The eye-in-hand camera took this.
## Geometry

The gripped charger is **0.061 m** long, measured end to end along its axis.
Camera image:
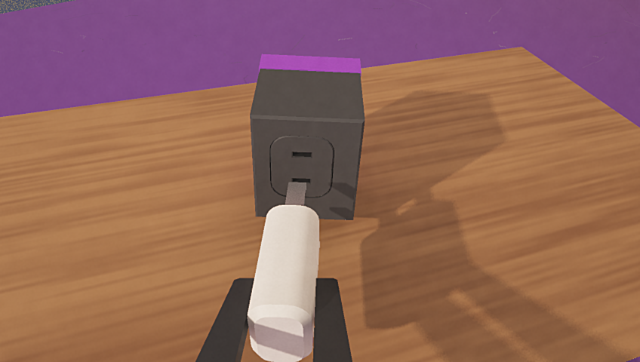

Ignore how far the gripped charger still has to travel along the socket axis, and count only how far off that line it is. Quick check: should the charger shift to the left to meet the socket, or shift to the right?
It should shift to the right.
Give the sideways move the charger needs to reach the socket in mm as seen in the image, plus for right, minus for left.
+0.6 mm
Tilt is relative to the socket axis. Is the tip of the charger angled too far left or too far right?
Too far right
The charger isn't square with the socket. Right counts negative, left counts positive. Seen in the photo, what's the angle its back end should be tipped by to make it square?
-2°
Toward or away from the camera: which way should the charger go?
Toward the camera
